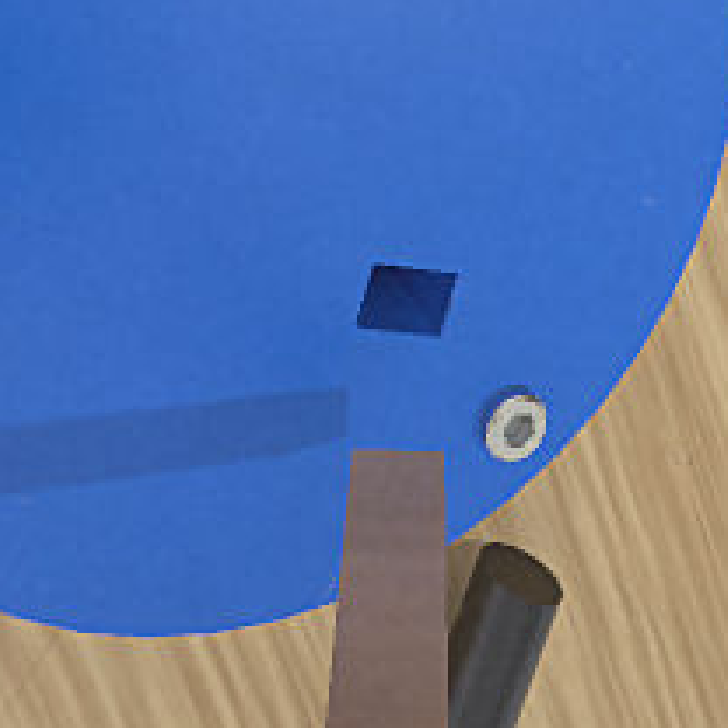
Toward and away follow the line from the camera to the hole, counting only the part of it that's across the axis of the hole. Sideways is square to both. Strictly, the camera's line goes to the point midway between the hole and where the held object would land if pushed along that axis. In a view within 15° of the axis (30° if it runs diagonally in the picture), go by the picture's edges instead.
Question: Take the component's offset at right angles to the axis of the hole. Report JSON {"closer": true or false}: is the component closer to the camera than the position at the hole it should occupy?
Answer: {"closer": false}
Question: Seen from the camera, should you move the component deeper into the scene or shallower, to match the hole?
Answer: Shallower
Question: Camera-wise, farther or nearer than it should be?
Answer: Farther
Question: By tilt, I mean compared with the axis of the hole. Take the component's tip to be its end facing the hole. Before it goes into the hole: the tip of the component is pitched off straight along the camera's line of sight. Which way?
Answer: Away from the lens
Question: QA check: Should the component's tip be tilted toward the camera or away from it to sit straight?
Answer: The tip should be tilted 17° toward the camera.
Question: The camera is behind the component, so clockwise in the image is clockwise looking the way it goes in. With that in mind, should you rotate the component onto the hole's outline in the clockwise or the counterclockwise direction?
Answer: Rotate it in the clockwise direction.
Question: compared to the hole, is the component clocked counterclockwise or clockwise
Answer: counterclockwise
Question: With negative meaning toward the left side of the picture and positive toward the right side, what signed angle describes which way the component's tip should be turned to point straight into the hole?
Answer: -19°
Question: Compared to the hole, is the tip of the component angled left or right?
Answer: Right.
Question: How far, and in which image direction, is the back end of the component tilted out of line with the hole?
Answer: 19° to the left
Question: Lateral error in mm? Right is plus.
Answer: -9.1 mm
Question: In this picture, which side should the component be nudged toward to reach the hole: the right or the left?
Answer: It should be nudged toward the right.
